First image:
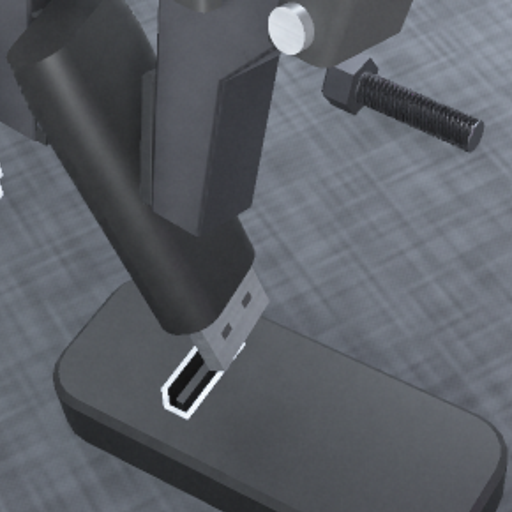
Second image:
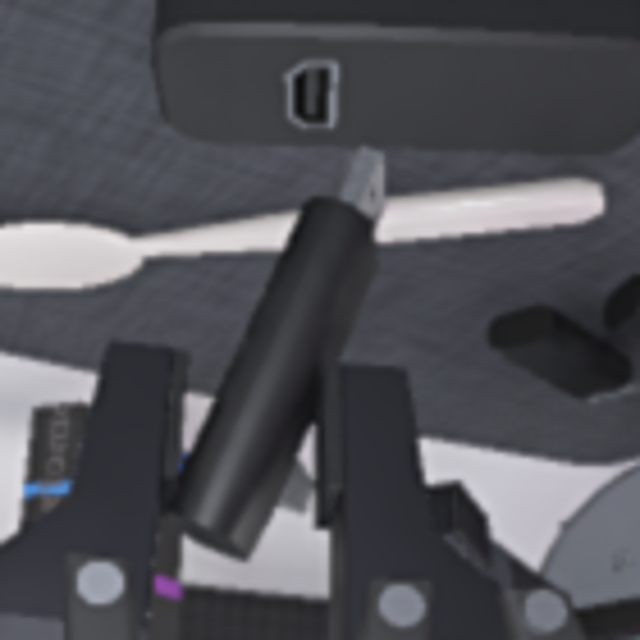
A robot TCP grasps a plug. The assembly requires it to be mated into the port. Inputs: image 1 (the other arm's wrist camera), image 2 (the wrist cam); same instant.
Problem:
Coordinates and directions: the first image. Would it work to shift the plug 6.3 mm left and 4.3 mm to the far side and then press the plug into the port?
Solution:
No. Swing the plug's rear end 15 degrees right and 14 degrees to the near side, pivoting on its leading end. Roll it 7 degrees clockwise, as seen from its rear end. Then make that move, and guide it straight in.
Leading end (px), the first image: [235, 336]
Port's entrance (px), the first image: [199, 372]
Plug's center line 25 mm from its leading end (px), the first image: [158, 197]
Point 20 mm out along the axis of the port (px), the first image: [180, 287]
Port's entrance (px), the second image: [311, 96]
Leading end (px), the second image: [368, 175]
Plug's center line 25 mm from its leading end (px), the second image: [295, 344]
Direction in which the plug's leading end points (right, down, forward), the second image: [0.40, -0.84, 0.37]
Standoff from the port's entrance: 12.6 mm
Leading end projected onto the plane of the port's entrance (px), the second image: [367, 93]
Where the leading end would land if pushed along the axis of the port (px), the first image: [244, 387]
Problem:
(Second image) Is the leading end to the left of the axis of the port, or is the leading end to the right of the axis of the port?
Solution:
Right
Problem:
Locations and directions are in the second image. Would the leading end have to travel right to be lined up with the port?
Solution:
No
